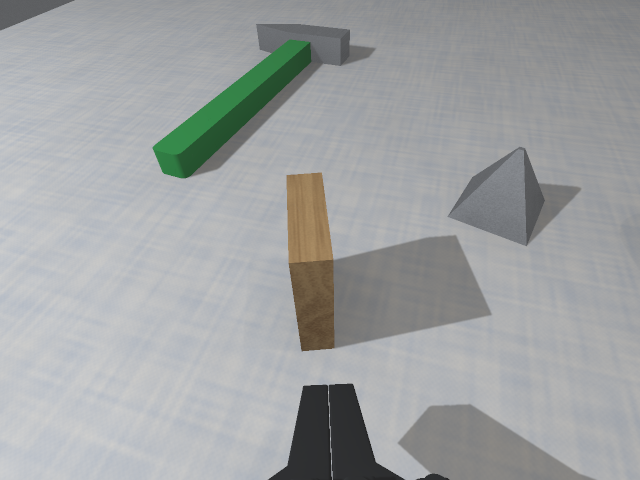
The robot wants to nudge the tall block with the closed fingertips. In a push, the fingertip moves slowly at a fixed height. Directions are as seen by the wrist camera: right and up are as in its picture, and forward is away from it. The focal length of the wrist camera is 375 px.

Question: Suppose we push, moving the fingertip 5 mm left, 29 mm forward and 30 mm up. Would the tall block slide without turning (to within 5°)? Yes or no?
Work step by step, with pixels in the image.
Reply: The push goes from (329, 409) to (315, 299).
In the image, it goes mostly up.
The center of mass is at (311, 265). Projected to the push's height, it's at (310, 258).
The push's line passes through the center of mass.
Pushing up, through the center of mass, slides it with almost no turn.
Answer: Yes
